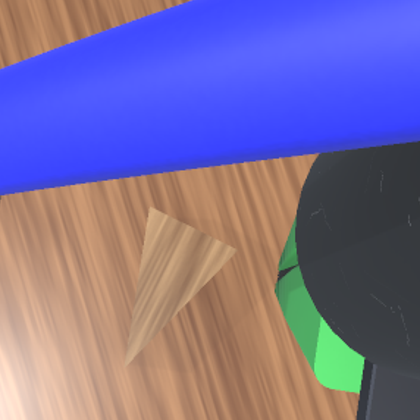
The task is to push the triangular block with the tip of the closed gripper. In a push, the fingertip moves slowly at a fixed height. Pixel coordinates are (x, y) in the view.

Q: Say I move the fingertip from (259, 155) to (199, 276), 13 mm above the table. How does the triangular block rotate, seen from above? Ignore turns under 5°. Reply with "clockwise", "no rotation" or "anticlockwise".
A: clockwise
